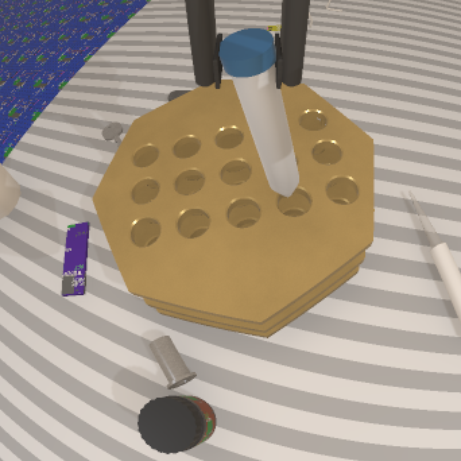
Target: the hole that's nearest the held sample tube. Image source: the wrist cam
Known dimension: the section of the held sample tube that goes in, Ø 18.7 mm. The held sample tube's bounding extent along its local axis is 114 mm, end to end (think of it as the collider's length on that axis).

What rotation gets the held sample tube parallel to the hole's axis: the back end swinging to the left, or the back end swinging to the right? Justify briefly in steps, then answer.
Leading end at (287, 194)
50 mm back along its center line: (274, 145)
If it were straight, that would be at (285, 142)
The difference has a component of 11.6 px to the left
At about 1.92 px/mm, that's 11.6 / 1.92 = 6.0 mm
Its back end leans asin(6.0 / 50) = 7° that way, so its leading end points to the right
So: Right
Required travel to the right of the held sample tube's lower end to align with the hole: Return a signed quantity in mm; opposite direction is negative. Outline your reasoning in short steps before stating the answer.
Leading end at (287, 194), hole at (294, 200)
Gap along the axis ≈ 0.4 mm
Pushed straight in, it lands at (287, 194)
Its miss has a component of 6.0 px to the left
Scale that way ≈ 1.57 px/mm
Offset = 6.0 / 1.57 = 3.8 mm
So: 3.8
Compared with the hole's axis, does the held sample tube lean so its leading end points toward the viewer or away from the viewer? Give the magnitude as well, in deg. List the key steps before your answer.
If it were straight, the held sample tube would be seen about 33° from end-on
It's seen about 32° from end-on
Its back end leans 33 - 32 = 1° toward the viewer, so its leading end points away from the viewer
So: Away, 1°
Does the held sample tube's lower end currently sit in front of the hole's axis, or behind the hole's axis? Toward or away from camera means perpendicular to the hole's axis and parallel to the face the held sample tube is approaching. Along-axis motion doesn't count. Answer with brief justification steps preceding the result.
Leading end at (287, 194), hole at (294, 200)
Gap along the axis ≈ 0.4 mm
Pushed straight in, it lands at (287, 194)
Its miss has a component of 6.4 px away from the viewer
Scale that way ≈ 1.33 px/mm
Offset = 6.4 / 1.33 = 4.8 mm
So: Behind
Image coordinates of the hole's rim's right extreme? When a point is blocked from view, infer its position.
(310, 200)
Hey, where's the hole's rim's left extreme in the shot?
(277, 201)
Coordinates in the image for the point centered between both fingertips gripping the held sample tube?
(248, 73)
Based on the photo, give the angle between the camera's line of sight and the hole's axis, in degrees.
32°
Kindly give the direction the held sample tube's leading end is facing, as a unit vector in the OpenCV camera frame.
[0.22, 0.59, 0.78]
